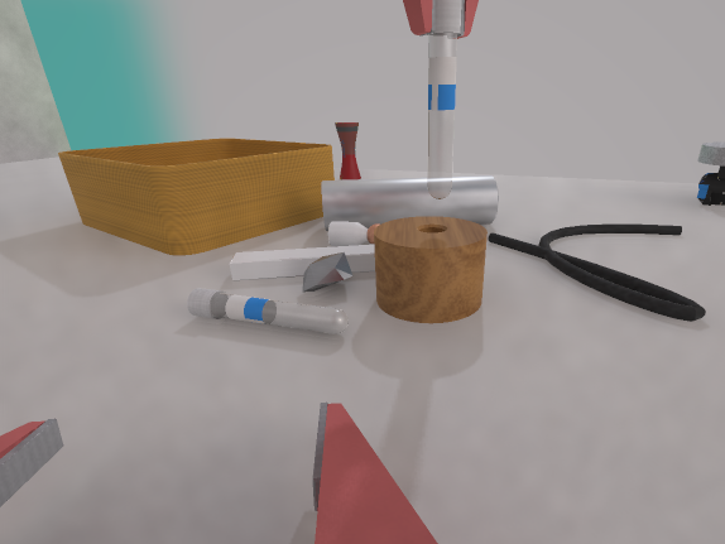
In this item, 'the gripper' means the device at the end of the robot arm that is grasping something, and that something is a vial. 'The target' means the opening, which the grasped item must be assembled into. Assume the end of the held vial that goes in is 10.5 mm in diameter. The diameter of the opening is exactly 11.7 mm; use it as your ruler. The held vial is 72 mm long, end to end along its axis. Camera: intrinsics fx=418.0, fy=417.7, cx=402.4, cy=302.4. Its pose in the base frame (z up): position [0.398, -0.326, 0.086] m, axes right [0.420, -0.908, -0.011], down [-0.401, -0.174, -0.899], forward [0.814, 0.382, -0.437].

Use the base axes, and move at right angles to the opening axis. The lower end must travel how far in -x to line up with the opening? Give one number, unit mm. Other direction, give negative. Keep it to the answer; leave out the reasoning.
+0.2
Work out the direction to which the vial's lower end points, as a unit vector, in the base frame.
[0.04, 0.01, -1.00]
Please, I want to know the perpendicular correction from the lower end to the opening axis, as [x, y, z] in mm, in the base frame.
[-0.2, 3.1, 0.0]
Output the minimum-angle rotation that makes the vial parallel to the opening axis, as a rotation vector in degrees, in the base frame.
[-1, 2, 0]
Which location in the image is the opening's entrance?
(432, 228)
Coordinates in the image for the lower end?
(439, 198)
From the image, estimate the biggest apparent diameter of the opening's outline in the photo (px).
26 px
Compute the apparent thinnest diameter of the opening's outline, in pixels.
7 px
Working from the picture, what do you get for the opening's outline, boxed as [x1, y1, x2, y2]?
[419, 224, 445, 232]
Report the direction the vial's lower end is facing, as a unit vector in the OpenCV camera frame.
[0.02, 0.88, 0.47]
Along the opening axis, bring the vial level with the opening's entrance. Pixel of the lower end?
(438, 229)
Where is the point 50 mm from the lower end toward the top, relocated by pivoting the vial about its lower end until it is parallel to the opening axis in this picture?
(443, 67)
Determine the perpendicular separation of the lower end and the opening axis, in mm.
3.1 mm
